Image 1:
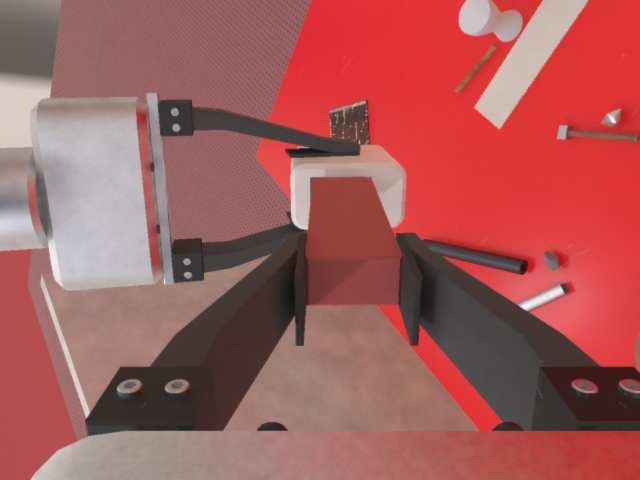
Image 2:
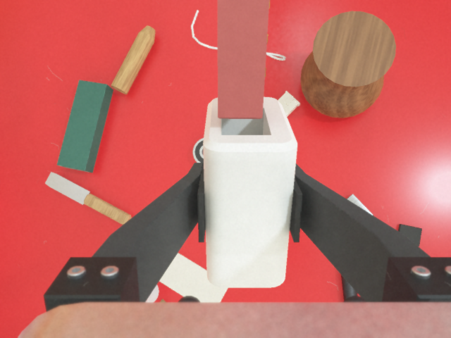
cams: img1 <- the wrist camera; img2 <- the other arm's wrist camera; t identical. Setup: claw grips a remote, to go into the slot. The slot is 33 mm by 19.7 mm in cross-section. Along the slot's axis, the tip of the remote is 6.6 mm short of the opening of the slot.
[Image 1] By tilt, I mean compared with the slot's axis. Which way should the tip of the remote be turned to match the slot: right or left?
Left
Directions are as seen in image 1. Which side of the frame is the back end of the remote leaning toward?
Left
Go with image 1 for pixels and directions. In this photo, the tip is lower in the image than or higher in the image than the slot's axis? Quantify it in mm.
higher, 2.4 mm
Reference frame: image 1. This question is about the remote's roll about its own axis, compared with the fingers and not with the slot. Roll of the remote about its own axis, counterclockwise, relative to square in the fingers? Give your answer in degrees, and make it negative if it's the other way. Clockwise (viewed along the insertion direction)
0
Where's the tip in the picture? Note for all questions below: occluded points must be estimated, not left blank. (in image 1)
(341, 193)
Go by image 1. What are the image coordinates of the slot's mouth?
(340, 195)
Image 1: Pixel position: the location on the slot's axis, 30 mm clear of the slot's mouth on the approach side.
(345, 209)
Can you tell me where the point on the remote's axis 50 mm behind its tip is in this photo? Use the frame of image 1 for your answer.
(345, 219)
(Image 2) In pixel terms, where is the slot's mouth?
(244, 120)
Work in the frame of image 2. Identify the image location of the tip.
(238, 105)
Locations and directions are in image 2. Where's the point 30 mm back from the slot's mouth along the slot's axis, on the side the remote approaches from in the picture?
(246, 47)
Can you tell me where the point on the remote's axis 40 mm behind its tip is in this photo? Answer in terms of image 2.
(241, 2)
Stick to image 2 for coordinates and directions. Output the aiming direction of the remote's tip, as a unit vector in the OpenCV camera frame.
[-0.01, 0.86, 0.50]
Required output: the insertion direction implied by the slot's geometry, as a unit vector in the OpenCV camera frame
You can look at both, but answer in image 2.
[0.00, 0.89, 0.46]
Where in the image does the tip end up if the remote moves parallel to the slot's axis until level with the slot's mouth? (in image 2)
(238, 120)
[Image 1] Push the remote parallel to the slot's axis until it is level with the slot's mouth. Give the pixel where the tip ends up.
(340, 190)
